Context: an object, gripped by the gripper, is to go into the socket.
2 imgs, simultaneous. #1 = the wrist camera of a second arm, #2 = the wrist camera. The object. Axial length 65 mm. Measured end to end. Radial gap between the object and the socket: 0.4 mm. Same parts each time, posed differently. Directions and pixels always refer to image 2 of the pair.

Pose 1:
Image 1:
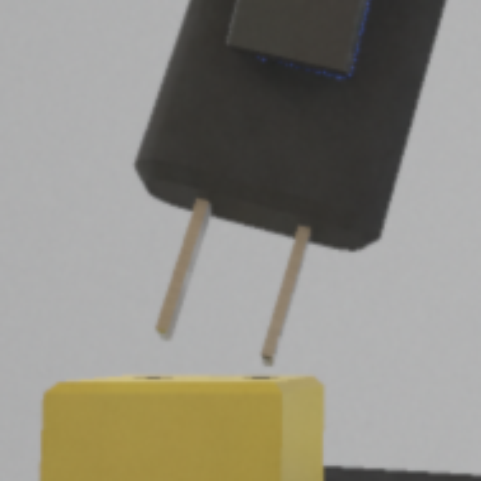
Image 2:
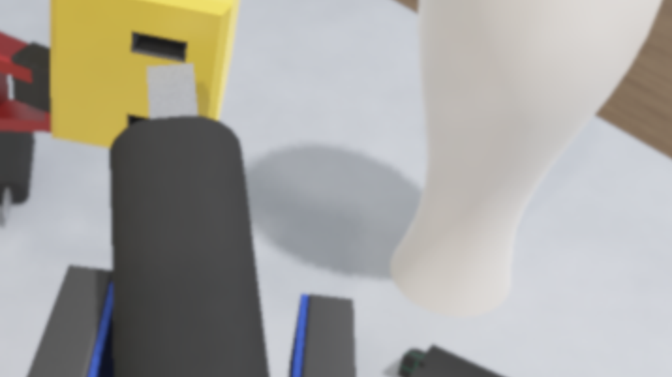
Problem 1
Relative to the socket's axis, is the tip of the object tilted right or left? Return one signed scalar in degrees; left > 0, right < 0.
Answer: 14.0
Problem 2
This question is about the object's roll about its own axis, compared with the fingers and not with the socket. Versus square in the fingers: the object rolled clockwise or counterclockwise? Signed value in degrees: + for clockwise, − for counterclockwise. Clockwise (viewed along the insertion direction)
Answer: -3.7

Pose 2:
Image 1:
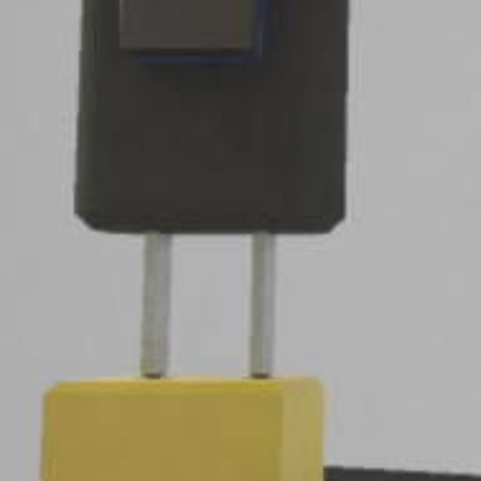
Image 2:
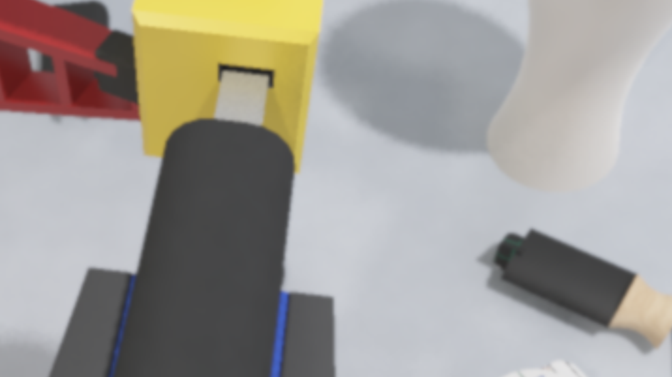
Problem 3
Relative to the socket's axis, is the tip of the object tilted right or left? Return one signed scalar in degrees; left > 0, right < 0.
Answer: 0.0
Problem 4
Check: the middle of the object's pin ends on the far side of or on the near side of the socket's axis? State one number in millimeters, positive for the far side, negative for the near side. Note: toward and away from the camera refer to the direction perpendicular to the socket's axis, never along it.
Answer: 0
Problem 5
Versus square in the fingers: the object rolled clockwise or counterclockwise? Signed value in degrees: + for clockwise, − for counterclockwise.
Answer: 0.0

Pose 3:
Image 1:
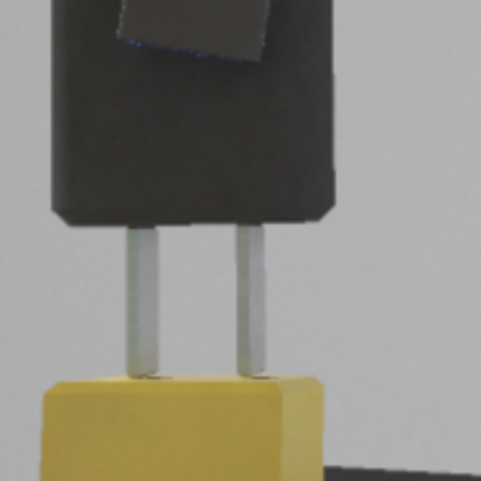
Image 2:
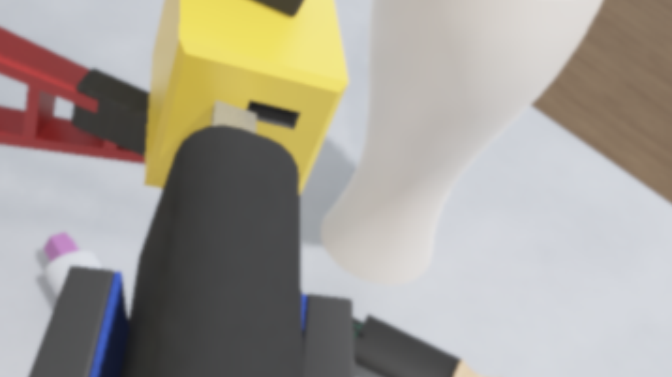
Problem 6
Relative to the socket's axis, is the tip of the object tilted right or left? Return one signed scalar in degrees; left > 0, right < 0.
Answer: -3.3
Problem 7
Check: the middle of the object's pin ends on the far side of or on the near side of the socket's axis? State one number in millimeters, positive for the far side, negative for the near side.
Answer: -2
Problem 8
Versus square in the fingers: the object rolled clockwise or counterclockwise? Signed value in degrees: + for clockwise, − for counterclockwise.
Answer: 16.4

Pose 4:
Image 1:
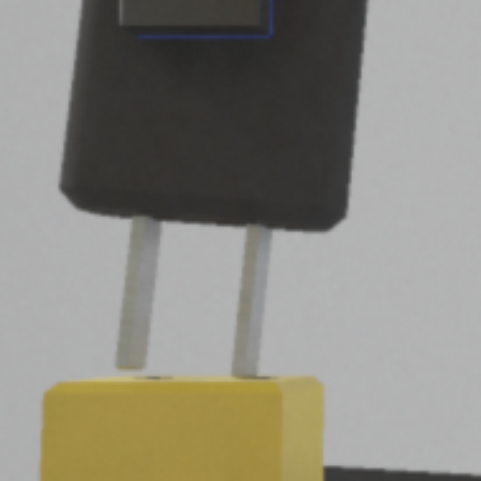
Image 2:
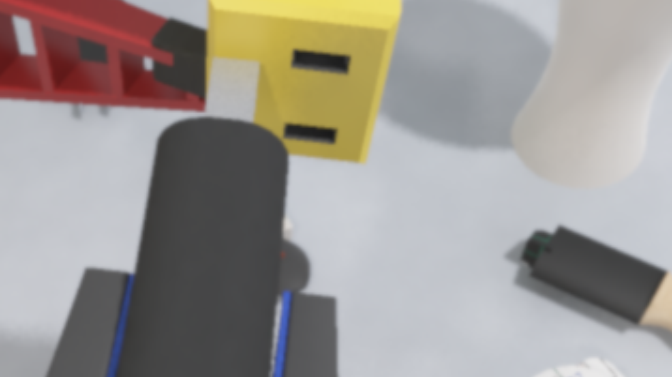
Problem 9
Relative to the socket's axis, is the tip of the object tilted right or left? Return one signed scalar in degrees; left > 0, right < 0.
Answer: 1.7
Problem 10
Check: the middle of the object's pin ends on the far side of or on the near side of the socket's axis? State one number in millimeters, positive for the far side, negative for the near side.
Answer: 1
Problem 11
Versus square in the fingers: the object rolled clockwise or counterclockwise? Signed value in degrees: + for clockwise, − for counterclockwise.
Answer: 0.1

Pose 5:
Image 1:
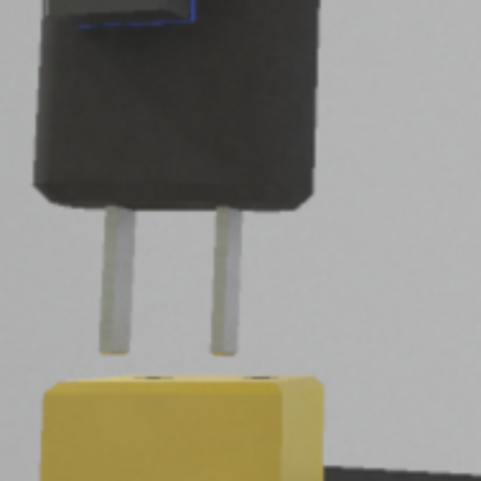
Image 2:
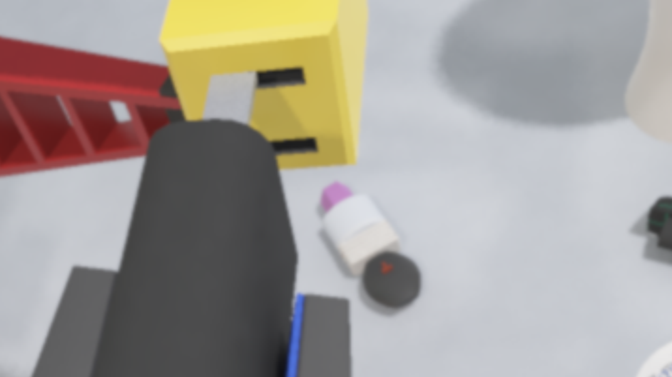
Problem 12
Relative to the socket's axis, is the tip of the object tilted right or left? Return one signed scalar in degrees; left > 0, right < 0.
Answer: 0.4
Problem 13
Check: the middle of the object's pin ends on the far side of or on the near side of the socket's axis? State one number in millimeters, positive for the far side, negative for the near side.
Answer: -1
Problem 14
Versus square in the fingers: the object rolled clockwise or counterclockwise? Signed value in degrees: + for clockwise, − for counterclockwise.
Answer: -14.1
